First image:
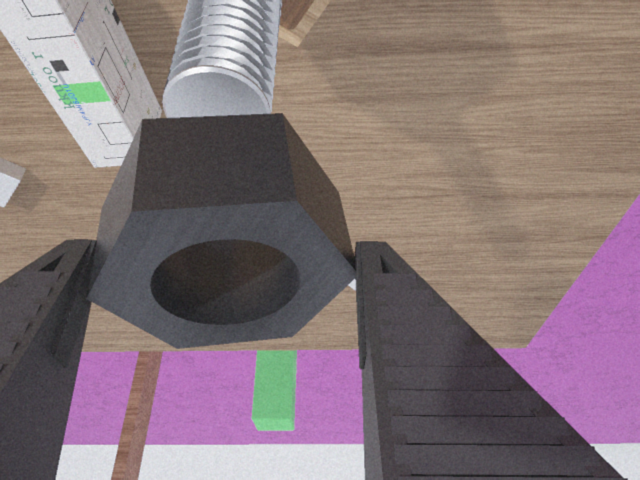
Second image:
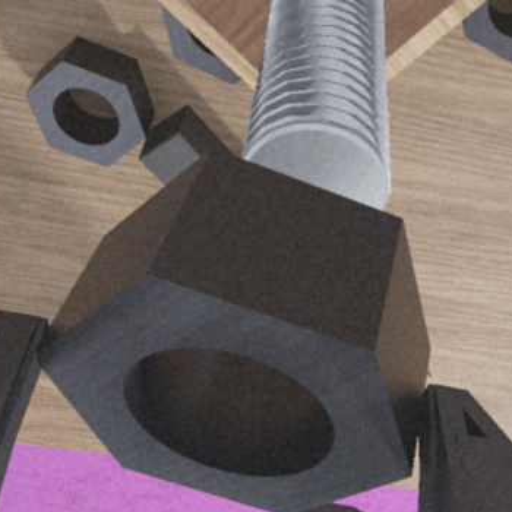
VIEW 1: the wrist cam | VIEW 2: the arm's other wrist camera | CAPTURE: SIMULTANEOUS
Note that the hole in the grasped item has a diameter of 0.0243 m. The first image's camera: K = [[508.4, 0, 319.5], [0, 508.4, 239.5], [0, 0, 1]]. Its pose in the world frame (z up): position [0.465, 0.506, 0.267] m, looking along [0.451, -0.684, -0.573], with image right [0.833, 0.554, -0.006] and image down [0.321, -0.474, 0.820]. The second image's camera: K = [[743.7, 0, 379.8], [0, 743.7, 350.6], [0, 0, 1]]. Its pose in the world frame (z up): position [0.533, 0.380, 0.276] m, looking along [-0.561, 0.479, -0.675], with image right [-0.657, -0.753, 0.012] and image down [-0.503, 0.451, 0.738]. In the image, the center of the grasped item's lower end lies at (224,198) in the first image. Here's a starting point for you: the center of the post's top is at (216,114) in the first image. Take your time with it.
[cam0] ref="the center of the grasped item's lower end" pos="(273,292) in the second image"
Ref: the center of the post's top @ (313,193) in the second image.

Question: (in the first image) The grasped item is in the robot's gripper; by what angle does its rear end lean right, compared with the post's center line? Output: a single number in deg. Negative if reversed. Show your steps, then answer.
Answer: Leading end at (224,198)
20 mm back along its center line: (227,284)
If it were straight, that would be at (210,290)
The difference has a component of 15.4 px right
At about 6.1 px/mm, that's 15.4 / 6.1 = 2.5 mm
Its rear end leans asin(2.5 / 20) = 7° that way, so its leading end points left
Answer: 7
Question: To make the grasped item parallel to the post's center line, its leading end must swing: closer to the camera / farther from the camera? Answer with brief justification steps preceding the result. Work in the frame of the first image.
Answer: Leading end at (224,198)
20 mm back along its center line: (227,284)
If it were straight, that would be at (210,290)
The difference has a component of 6.7 px closer to the camera
At about 2.94 px/mm, that's 6.7 / 2.94 = 2.3 mm
Its rear end leans asin(2.3 / 20) = 7° that way, so its leading end points farther from the camera
Answer: Closer
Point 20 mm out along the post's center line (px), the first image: (204,183)
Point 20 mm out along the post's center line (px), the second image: (306,281)
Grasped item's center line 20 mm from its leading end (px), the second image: (230,416)
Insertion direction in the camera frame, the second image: [-0.01, -0.74, 0.68]
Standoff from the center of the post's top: 23.5 mm
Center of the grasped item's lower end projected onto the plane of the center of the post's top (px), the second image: (286,186)
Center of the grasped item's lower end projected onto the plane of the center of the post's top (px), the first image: (236,114)
